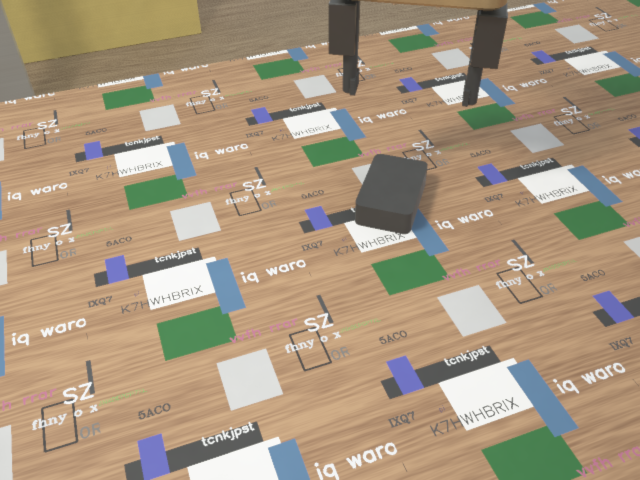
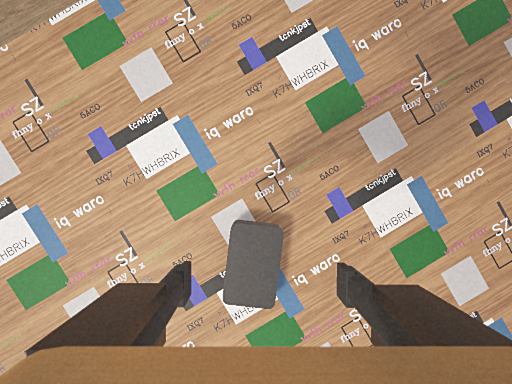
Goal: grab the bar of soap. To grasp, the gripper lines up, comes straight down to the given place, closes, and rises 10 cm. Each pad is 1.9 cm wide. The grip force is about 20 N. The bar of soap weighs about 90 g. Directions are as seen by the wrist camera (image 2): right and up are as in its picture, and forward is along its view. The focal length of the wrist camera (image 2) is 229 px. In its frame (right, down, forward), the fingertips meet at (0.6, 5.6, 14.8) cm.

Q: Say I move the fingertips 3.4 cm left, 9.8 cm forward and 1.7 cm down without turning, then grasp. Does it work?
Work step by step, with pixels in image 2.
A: Open fingertips: (186, 259) and (273, 260)
Their height above the table: 1.1 cm
Way in: a finger hits the bar of soap at (275, 254).
Answer: No
